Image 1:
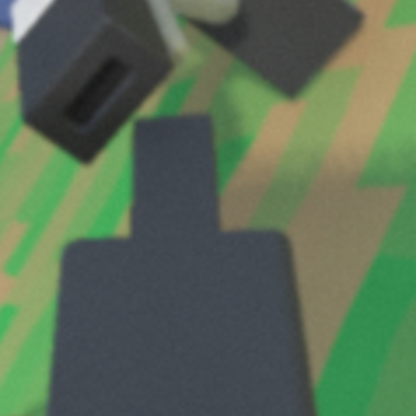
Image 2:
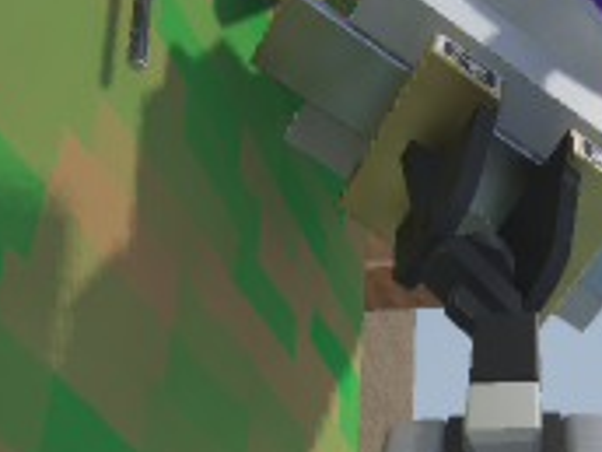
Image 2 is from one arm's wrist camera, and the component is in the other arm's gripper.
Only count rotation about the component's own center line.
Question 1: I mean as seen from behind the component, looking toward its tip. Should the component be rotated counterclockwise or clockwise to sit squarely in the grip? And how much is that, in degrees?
11° clockwise

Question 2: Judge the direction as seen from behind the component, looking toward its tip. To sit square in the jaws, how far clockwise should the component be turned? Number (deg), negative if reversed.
+11

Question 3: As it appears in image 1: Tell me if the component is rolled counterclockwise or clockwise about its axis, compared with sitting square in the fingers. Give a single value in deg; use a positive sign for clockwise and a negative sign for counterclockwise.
-11

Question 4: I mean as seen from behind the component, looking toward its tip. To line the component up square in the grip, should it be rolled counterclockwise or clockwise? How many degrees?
11° clockwise
